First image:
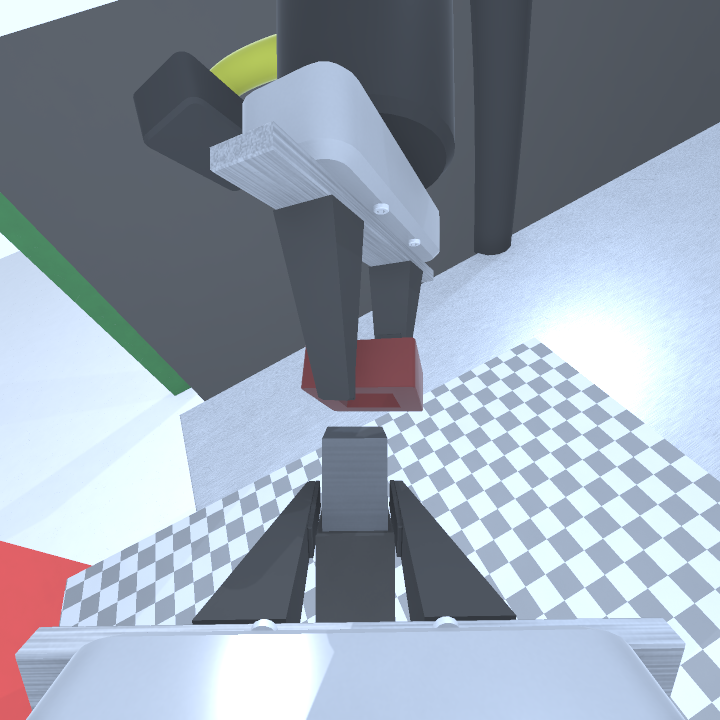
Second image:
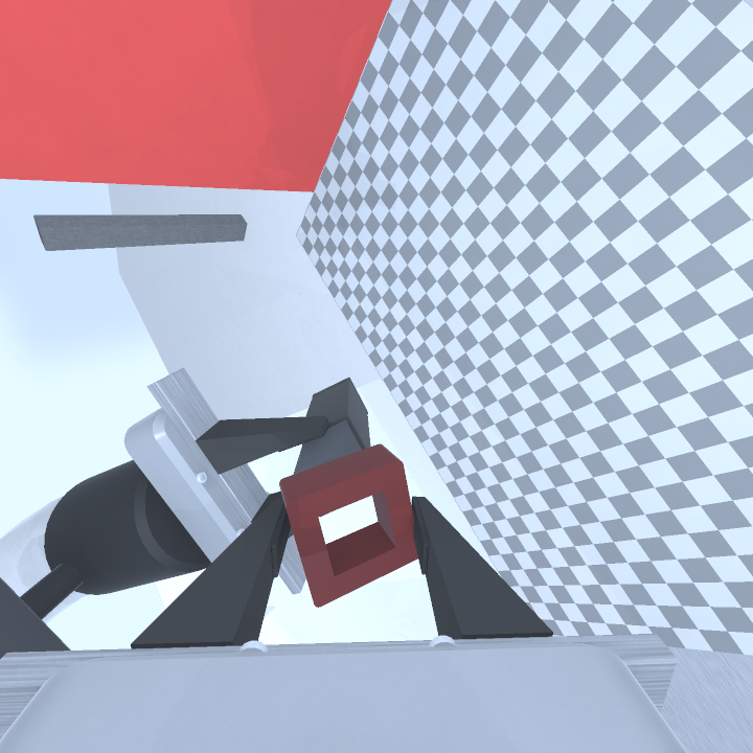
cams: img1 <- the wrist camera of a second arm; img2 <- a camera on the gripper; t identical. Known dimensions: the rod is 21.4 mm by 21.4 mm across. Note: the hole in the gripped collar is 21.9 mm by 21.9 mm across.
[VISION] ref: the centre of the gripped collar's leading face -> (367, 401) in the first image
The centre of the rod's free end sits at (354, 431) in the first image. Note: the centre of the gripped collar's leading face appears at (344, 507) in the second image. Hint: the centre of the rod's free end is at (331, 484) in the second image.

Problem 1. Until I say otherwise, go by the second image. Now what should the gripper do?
Swing the gripped collar's back end 18° left and 7° away from the camera, pivoting on its leading end. Twist it 15° counterclockwise, as seen from its back end. Move the gripped collar 5.4 mm left and 2.3 mm toward the camera. Then slide it straight on.

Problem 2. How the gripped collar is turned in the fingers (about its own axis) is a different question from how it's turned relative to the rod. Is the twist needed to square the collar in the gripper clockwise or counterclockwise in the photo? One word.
clockwise

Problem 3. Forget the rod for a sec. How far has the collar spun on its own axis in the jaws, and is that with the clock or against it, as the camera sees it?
14 degrees against the clock
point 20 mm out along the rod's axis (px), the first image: (354, 376)
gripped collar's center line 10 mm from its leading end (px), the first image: (368, 375)
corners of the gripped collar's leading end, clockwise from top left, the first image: (298, 388), (415, 386), (423, 411), (333, 411)
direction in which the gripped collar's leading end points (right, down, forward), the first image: [-0.05, 0.94, -0.34]
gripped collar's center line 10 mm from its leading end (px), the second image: (353, 522)
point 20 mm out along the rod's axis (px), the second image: (327, 518)
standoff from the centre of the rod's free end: 10.6 mm
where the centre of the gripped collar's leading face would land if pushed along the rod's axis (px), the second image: (345, 490)
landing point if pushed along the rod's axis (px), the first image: (367, 430)

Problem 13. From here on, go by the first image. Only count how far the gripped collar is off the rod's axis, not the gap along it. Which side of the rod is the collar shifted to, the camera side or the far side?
The far side, 3.6 mm.

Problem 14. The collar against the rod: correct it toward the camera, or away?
toward the camera
